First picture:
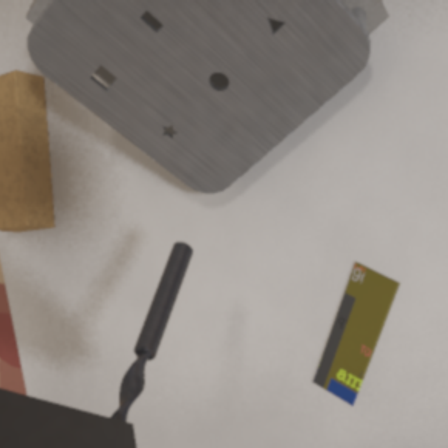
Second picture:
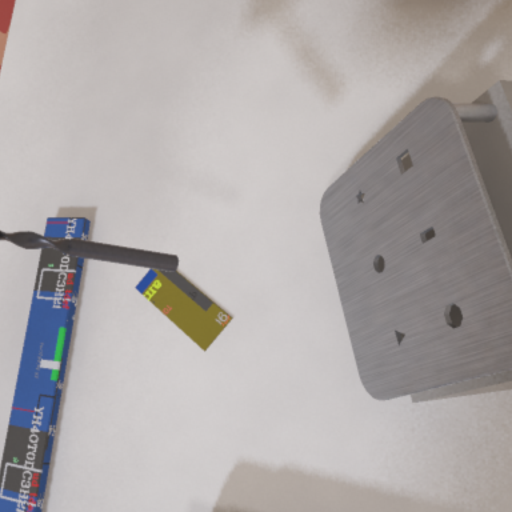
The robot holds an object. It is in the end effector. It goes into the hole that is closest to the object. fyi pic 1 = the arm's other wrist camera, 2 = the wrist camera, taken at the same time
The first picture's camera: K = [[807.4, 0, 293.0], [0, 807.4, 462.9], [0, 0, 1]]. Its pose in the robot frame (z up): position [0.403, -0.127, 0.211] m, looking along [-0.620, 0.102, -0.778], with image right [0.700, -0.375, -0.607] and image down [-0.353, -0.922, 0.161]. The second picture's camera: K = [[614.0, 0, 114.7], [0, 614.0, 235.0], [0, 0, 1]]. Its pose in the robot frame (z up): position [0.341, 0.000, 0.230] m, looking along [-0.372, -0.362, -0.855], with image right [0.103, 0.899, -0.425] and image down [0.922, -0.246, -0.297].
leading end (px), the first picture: (183, 247)
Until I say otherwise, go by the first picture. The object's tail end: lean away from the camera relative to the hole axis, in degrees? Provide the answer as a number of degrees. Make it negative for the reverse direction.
7
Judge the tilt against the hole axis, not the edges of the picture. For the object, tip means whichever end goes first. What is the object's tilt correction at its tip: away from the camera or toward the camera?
The tip needs 7° away from the camera.
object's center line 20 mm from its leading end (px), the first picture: (159, 313)
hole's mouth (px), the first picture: (219, 81)
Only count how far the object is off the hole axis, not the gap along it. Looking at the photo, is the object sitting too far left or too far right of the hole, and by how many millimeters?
Too far left, 1.1 mm
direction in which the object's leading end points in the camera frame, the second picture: [0.97, 0.16, 0.19]
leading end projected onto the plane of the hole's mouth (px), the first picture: (213, 87)
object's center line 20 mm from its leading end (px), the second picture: (108, 253)
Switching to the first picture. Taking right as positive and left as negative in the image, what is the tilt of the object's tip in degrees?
8°
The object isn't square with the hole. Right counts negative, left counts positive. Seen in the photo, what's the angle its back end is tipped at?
8°
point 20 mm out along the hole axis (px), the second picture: (320, 266)
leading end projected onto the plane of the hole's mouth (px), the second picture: (377, 256)
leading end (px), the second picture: (176, 263)
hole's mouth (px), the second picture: (379, 263)
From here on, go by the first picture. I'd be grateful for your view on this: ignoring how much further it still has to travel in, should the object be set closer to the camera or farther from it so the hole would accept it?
closer
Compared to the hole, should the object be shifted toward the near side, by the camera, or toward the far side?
Toward the near side, 2.0 mm.
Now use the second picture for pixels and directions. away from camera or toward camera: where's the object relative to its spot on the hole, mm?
away from camera, 0.8 mm
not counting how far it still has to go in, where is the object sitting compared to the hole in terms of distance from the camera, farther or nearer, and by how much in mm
farther, 0.8 mm
